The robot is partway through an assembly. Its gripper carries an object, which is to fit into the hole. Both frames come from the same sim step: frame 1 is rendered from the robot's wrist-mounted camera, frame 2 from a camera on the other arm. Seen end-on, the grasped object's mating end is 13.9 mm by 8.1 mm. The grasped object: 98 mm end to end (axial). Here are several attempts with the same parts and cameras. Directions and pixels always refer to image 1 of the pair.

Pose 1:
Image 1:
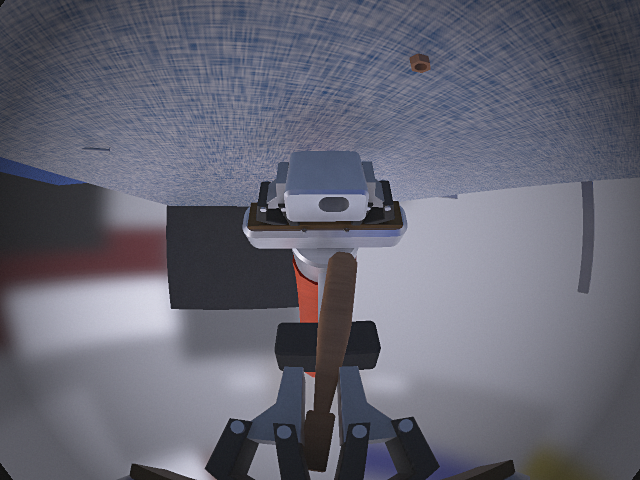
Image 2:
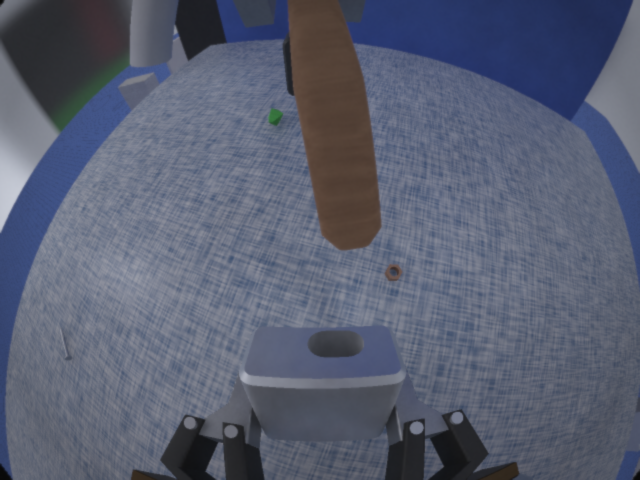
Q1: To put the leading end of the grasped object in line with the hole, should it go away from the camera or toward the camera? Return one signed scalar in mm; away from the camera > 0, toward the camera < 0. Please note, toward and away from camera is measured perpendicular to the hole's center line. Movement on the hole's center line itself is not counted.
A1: -2
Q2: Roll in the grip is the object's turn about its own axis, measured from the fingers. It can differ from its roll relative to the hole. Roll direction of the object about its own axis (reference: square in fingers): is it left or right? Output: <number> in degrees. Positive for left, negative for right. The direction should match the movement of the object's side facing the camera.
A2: 0.5
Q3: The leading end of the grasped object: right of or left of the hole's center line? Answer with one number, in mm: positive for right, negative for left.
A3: 3
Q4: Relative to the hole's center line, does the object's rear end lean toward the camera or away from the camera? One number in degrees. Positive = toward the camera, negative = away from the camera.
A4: -4.6

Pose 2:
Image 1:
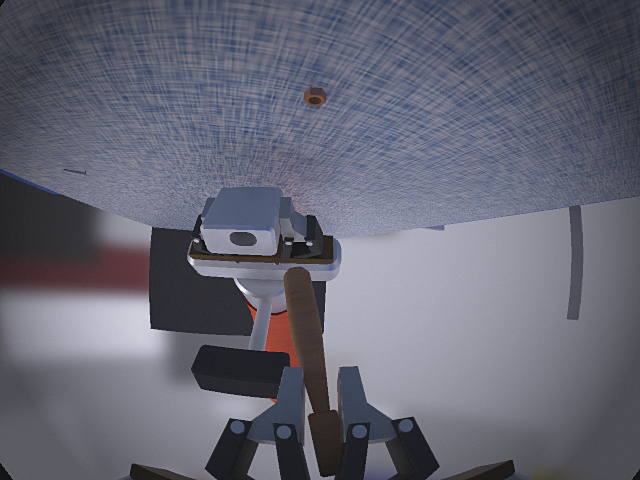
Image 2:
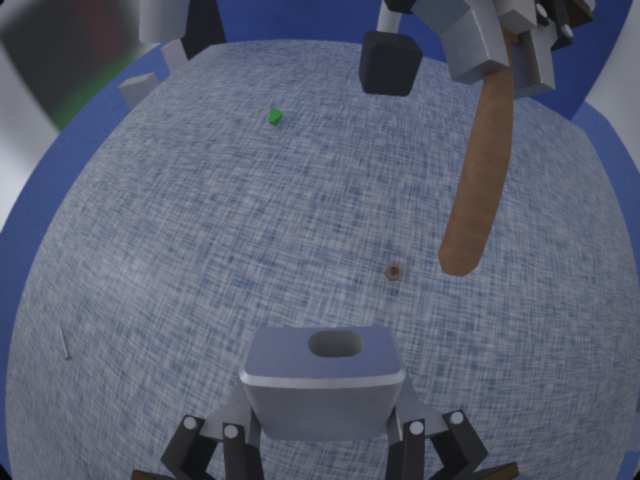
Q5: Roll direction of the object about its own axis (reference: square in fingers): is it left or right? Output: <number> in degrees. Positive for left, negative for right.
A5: 0.1
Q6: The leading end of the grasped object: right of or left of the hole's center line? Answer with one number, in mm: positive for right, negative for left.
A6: 33
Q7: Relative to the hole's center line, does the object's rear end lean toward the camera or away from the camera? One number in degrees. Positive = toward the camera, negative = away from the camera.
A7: 3.6

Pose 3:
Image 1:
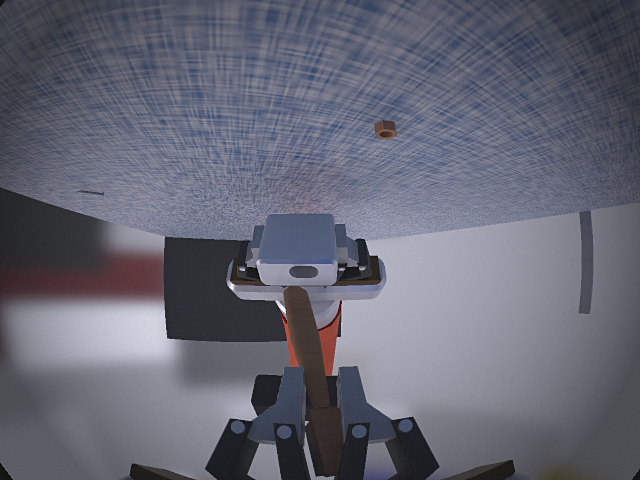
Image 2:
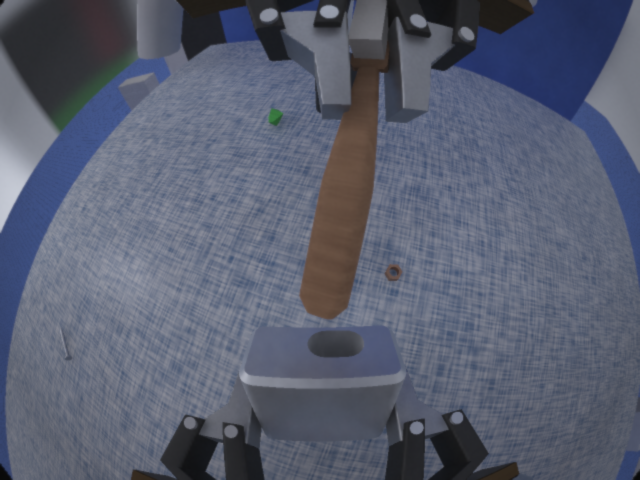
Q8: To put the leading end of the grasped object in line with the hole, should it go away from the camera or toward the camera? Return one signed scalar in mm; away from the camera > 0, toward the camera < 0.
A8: -1
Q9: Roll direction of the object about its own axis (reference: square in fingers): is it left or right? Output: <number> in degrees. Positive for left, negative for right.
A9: -18.2
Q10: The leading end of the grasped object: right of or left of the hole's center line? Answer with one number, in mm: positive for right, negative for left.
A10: -5
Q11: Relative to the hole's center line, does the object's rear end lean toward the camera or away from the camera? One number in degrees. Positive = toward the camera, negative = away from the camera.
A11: 16.9
